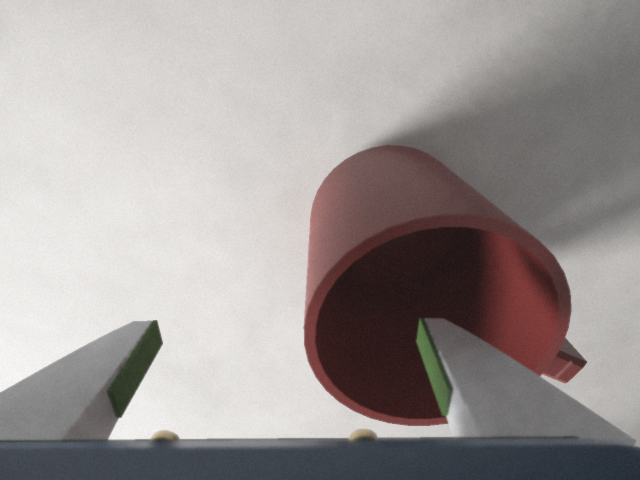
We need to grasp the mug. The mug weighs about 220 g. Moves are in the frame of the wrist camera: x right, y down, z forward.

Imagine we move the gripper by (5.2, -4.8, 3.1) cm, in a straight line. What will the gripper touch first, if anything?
The mug

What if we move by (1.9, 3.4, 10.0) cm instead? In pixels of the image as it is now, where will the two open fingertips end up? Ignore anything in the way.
(267, 347) and (403, 346)

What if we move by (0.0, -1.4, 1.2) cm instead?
(176, 280) and (408, 278)

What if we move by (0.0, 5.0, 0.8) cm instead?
(171, 477) and (411, 475)

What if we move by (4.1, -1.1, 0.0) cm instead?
(294, 297) and (551, 295)

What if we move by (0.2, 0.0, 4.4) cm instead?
(210, 305) and (394, 304)

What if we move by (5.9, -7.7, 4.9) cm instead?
(342, 128) and (521, 126)

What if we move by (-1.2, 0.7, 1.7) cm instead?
(148, 338) and (371, 336)

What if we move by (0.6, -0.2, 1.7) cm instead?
(198, 312) and (421, 311)
